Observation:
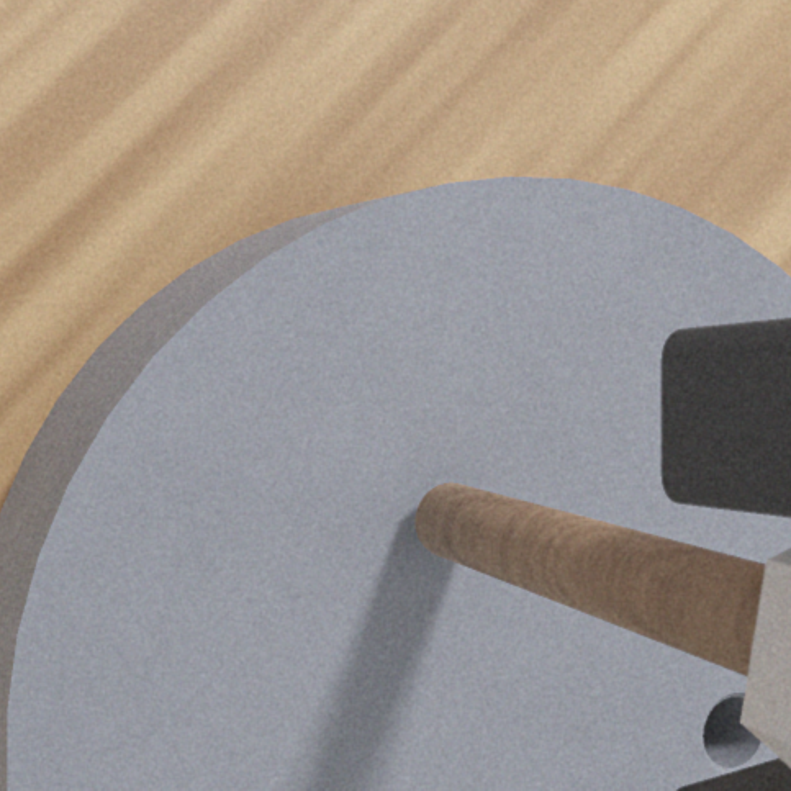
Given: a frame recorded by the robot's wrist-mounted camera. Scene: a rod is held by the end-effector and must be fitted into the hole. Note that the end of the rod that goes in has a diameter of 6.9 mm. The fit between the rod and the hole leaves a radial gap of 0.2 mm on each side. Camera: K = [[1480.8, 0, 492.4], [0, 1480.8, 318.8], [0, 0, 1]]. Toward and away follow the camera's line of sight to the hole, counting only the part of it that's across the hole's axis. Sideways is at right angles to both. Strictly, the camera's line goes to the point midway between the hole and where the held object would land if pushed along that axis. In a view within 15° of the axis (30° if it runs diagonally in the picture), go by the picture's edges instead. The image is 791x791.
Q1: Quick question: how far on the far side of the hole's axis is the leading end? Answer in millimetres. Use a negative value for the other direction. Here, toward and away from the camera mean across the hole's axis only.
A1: -40.0

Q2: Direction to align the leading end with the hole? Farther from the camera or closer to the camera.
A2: Farther

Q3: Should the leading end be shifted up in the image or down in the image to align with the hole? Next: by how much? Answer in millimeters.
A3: 8.6 mm down

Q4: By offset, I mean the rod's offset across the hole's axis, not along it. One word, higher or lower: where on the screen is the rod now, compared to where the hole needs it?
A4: higher
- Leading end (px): (449, 519)
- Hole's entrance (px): (736, 733)
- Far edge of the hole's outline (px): (763, 744)
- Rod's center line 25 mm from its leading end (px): (574, 560)
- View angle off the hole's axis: 36°
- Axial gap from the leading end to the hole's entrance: 2.9 mm
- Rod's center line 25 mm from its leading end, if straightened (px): (574, 560)
